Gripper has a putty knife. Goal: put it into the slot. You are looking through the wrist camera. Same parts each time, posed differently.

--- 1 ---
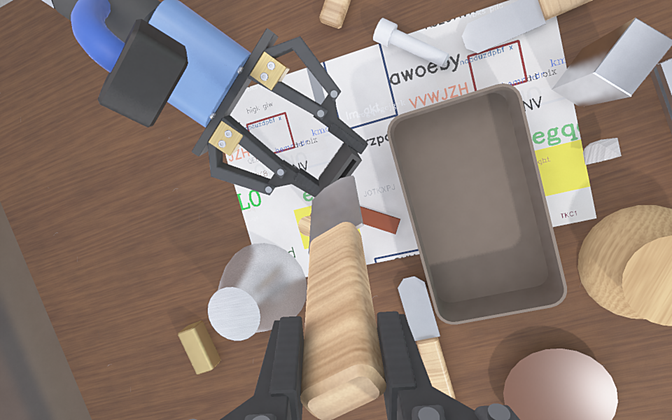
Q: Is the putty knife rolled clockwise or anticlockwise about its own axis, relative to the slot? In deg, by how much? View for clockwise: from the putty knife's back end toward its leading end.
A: 21° clockwise
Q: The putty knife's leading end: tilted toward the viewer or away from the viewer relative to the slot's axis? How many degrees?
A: 3° toward
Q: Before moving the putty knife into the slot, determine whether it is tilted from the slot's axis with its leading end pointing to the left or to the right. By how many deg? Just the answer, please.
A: 4° right
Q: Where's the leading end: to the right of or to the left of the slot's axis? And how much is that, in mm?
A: 5.8 mm left

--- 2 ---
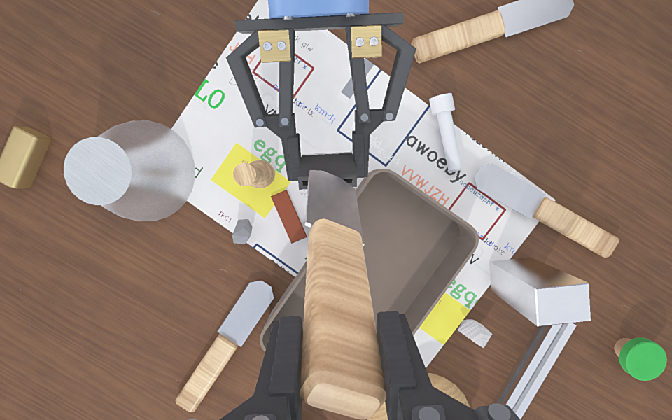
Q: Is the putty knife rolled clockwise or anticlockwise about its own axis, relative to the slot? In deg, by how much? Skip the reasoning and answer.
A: 27° clockwise
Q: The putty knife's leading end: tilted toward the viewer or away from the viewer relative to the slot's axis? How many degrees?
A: 2° toward
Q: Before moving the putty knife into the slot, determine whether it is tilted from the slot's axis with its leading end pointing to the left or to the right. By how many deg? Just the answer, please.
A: 0°
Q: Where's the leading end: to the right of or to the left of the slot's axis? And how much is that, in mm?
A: 2.6 mm right

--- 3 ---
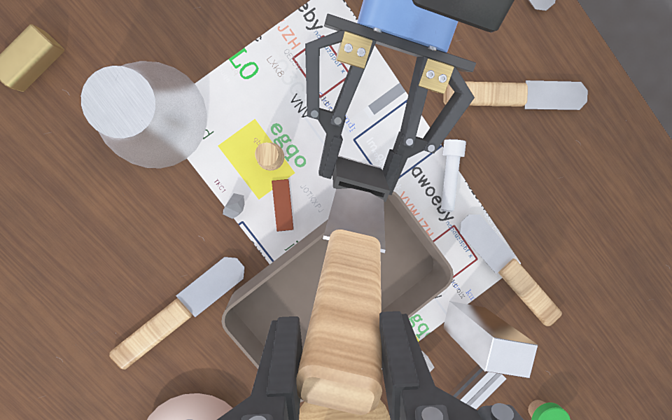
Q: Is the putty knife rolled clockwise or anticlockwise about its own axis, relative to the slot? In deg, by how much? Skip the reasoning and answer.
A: 5° anticlockwise
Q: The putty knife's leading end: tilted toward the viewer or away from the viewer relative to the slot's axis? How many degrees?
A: 3° away
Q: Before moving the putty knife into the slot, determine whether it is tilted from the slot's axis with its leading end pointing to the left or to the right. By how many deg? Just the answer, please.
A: 6° right
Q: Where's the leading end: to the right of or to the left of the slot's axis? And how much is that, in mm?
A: 1.1 mm left

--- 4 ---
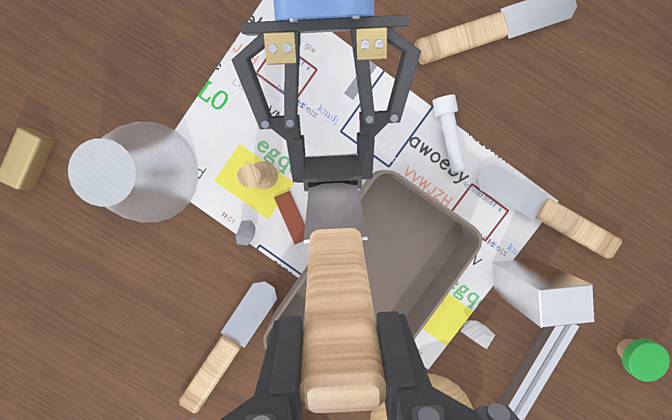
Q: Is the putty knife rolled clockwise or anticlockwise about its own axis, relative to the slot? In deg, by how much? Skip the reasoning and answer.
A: 0°
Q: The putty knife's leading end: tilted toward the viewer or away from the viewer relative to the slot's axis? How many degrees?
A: 0°
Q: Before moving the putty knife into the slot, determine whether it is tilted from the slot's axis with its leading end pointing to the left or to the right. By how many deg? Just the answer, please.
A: 0°
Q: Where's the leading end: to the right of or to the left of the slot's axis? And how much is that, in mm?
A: 0.0 mm

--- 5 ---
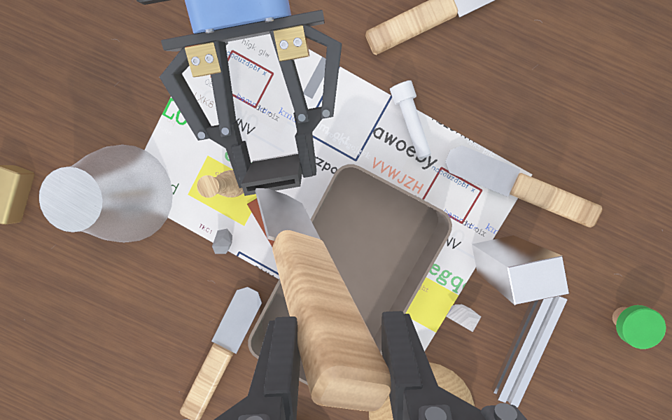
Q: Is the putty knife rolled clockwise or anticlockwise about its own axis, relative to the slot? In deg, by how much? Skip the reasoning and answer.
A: 35° clockwise
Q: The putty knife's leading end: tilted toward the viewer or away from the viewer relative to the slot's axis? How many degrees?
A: 6° away
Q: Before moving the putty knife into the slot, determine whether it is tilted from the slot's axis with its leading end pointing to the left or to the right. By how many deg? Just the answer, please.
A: 12° left
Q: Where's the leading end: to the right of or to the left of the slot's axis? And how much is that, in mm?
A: 4.7 mm right

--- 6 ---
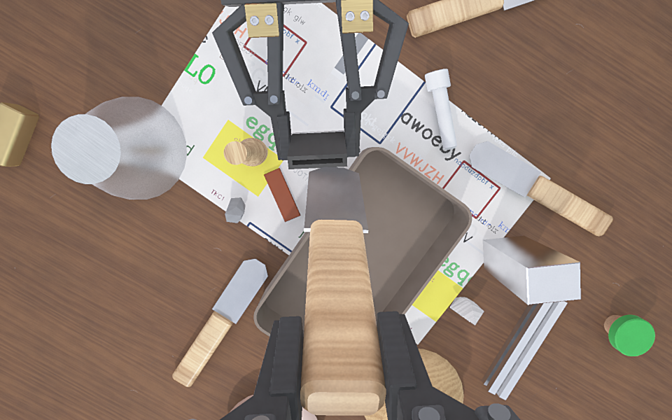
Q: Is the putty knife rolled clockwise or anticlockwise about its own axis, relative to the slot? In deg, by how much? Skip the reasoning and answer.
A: 5° clockwise
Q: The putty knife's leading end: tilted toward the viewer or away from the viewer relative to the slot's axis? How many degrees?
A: 1° toward
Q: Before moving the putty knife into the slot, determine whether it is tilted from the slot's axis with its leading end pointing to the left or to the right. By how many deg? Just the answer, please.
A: 0°
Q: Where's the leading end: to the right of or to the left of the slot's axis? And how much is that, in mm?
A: 9.2 mm right

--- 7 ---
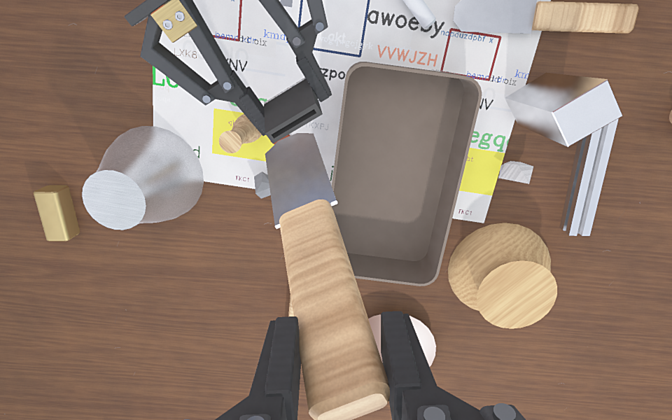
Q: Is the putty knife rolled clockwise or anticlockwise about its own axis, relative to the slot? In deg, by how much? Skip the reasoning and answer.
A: 9° clockwise
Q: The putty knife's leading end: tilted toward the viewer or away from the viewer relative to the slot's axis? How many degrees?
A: 1° toward
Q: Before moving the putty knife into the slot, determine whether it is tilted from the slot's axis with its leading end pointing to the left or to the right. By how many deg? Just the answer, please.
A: 3° left
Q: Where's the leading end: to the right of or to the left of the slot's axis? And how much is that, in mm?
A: 4.3 mm left

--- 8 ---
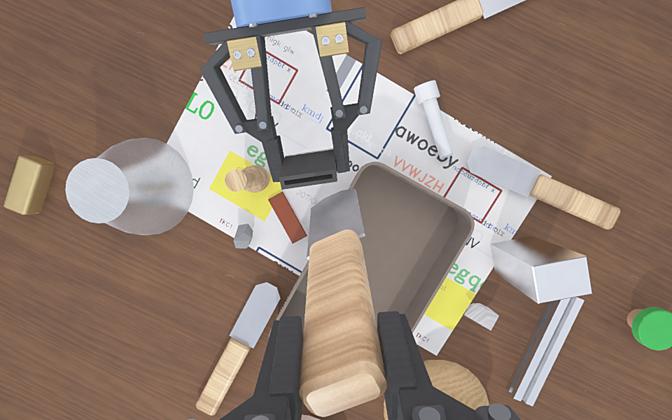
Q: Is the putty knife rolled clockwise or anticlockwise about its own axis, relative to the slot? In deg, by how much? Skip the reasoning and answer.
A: 16° anticlockwise
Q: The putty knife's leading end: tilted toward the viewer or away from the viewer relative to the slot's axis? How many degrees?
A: 3° away
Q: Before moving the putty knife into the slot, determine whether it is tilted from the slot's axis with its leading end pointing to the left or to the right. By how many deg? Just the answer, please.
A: 0°
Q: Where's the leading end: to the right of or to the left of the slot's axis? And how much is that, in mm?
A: 14.9 mm right
